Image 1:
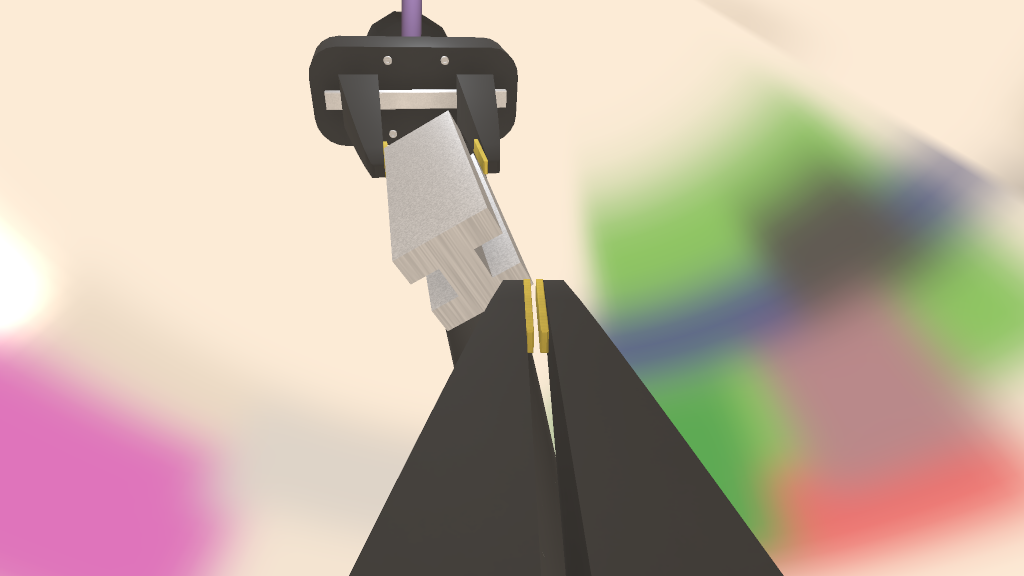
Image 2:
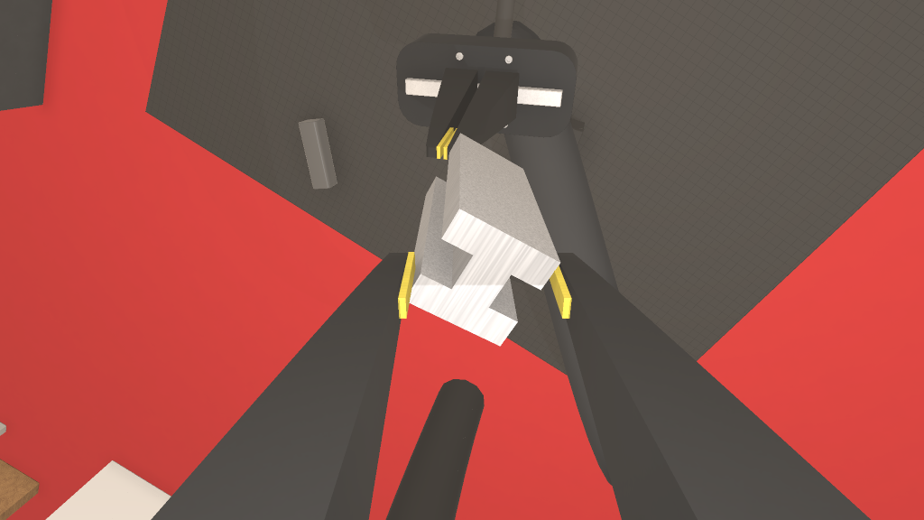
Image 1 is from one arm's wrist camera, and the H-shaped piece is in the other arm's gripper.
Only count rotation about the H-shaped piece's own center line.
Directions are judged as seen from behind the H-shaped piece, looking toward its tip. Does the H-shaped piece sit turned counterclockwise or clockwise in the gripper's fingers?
Clockwise
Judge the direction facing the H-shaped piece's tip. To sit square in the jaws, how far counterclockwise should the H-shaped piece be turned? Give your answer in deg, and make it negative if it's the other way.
-29
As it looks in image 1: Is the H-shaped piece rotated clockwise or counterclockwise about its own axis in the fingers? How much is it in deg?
Counterclockwise, 29°
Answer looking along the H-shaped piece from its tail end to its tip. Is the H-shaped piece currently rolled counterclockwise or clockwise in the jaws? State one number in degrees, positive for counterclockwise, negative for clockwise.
-29
